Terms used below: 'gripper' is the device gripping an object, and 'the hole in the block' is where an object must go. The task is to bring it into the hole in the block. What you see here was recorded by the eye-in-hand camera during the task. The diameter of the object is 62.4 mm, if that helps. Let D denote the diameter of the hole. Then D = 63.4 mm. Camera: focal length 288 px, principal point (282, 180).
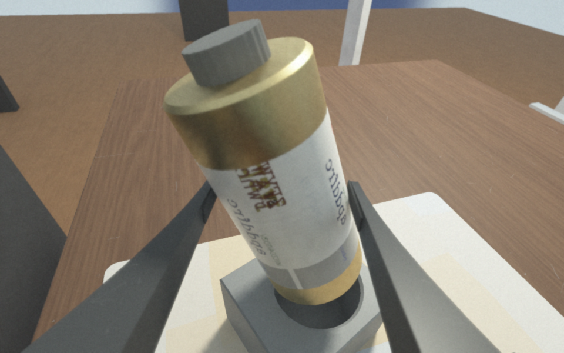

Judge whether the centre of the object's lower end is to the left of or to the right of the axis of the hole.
left

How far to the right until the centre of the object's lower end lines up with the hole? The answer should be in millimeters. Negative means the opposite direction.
5

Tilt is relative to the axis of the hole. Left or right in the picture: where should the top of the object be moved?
Right

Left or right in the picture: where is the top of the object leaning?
Left

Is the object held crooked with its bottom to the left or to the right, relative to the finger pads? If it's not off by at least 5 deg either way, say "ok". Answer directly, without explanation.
right

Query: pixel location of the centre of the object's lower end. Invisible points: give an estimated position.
(314, 260)

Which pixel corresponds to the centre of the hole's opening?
(316, 282)

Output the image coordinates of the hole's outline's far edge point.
(323, 247)

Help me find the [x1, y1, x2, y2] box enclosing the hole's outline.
[273, 246, 361, 327]

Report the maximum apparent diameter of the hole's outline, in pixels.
90 px

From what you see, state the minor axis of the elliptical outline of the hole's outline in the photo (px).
79 px

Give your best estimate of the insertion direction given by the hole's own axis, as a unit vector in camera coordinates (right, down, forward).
[-0.04, 0.75, 0.66]

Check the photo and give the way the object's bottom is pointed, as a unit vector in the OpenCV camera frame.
[0.31, 0.74, 0.60]

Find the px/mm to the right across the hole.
1.4

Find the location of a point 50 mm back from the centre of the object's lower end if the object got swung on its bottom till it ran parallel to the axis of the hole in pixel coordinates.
(324, 208)

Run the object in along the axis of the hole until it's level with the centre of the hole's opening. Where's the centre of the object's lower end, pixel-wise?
(310, 281)

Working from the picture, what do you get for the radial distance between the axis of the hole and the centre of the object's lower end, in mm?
5 mm
